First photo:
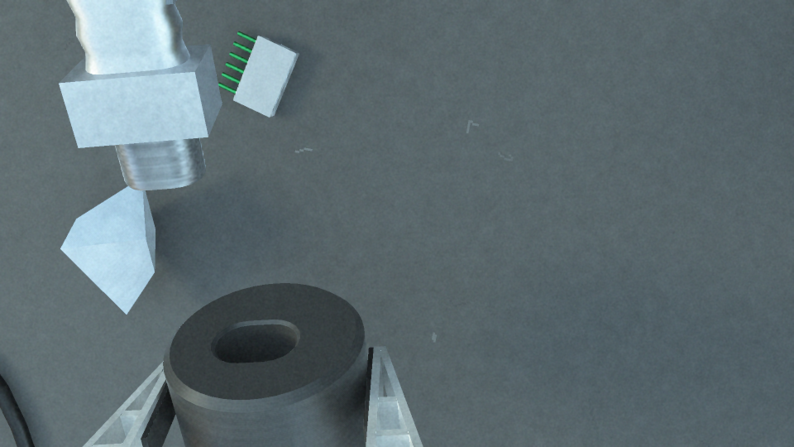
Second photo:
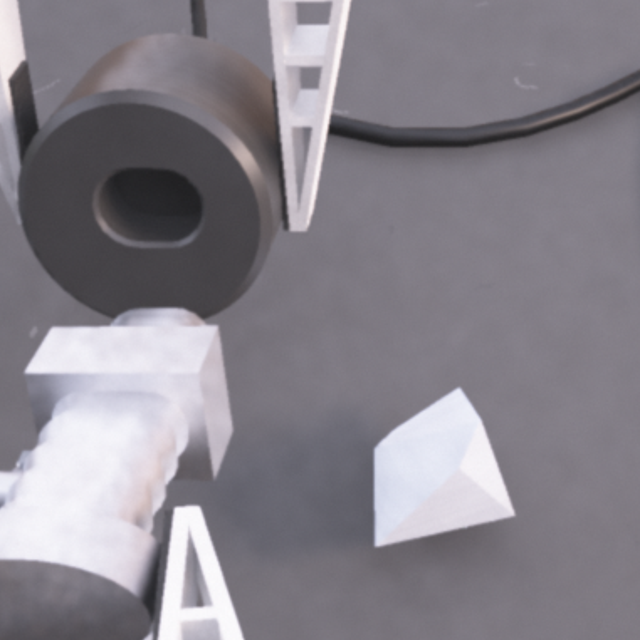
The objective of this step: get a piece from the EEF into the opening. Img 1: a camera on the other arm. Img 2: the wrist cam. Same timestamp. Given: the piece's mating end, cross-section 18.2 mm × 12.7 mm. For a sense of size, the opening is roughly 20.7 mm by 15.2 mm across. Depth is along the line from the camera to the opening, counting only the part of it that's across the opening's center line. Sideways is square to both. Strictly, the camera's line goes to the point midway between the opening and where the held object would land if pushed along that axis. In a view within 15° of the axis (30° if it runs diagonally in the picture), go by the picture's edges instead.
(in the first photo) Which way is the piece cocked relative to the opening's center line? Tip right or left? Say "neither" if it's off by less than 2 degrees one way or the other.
neither
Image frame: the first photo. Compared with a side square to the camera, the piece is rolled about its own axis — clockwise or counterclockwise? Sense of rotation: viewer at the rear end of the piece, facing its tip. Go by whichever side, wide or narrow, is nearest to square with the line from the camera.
clockwise
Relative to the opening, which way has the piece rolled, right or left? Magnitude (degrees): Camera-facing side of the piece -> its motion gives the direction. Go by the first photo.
3 degrees right
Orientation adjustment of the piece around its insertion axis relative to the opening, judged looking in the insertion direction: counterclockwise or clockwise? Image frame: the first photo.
clockwise
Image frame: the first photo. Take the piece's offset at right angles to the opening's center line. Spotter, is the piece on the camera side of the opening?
No
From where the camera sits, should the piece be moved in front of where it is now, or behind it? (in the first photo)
in front
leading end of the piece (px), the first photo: [166, 177]
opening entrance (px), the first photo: [255, 340]
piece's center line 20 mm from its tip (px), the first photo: [146, 93]
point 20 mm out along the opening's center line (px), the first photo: [242, 274]
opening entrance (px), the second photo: [149, 208]
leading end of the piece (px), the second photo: [162, 340]
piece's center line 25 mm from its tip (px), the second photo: [123, 420]
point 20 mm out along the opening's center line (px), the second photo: [121, 254]
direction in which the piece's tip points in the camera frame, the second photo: [0.17, -0.46, 0.87]
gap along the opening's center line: 45 mm
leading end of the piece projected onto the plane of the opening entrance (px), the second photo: [218, 223]
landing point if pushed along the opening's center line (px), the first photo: [205, 336]
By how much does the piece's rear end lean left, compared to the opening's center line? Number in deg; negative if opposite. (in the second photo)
0
